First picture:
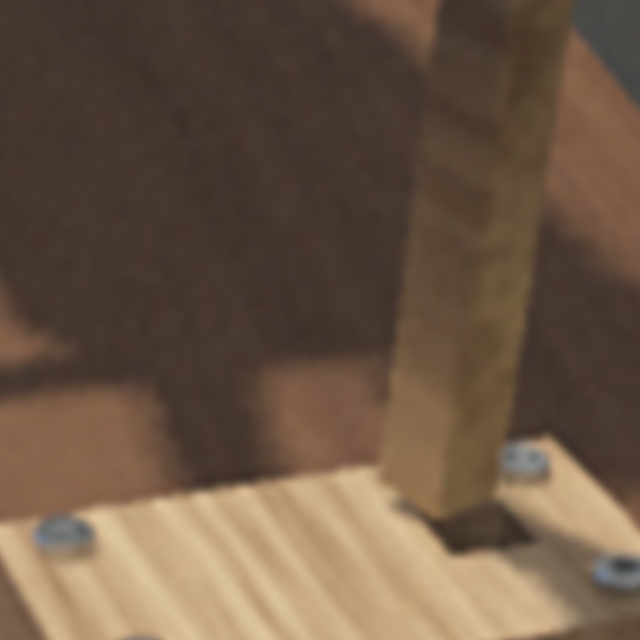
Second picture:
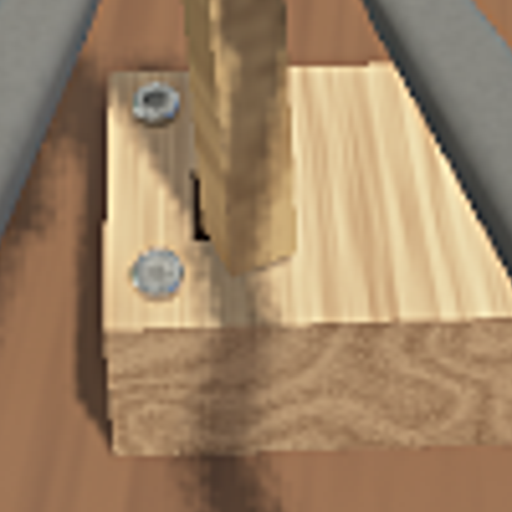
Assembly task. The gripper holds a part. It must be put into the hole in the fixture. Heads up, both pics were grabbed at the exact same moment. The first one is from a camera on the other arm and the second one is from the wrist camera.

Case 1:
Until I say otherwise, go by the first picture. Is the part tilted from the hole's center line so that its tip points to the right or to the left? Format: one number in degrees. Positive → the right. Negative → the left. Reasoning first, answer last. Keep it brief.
Tip at [437, 488]
30 mm back along its center line: [481, 180]
If it were straight, that would be at [447, 163]
The difference has a component of 33.8 px to the right
At about 12.12 px/mm, that's 33.8 / 12.12 = 2.8 mm
Its tail end leans asin(2.8 / 30) = 5° that way, so its tip points to the left
Answer: -5
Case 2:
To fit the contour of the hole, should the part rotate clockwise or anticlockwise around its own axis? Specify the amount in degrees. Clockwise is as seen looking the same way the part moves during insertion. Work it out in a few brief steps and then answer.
Across its tip, its midline runs from [409, 468] to [466, 508]
Matched to the hole, that would run from [422, 465] to [453, 511]
So it's rolled about 21° anticlockwise
Answer: clockwise, 21°
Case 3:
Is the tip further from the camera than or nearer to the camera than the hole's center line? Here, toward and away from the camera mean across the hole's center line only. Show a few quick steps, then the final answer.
The first picture: tip at [437, 488], hole at [477, 528]
The second picture: tip at [249, 238], hole at [231, 204]
Let g be the gap along the axis, d the offset away from the first picture's camera, and s the offset to the right in the first picture
s ≈ -3.7 mm
In the first picture it looks 3.4 mm out along the axis: 0.88 g + 0.47 d = 3.4
In the second picture it looks -3.3 mm out along the axis: 0.59 g - 0.75 d + 0.29 s = -3.3
Solving: g = 1.6 mm, d = 4.2 mm
Answer: further
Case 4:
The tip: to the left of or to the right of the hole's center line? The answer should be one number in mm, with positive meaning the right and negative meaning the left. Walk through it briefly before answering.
Tip at [437, 488], hole at [477, 528]
Gap along the axis ≈ 1.6 mm
Pushed straight in, it lands at [437, 504]
Its miss has a component of 41.0 px to the left
Scale that way ≈ 11.22 px/mm
Offset = 41.0 / 11.22 = 3.7 mm
Answer: -3.7
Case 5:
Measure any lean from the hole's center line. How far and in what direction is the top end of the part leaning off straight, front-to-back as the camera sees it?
5° toward the camera
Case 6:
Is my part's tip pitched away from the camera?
Yes.
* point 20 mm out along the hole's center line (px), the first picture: [486, 317]
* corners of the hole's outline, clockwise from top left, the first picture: [414, 514], [502, 499], [541, 543], [451, 558]
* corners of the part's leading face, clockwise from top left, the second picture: [202, 225], [266, 200], [297, 251], [231, 277]
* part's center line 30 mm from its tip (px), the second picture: [233, 13]
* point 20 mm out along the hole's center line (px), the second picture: [230, 80]
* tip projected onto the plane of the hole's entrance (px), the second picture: [249, 248]
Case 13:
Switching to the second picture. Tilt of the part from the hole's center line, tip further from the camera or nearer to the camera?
nearer
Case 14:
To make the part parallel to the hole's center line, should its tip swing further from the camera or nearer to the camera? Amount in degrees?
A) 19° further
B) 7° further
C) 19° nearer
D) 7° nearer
B
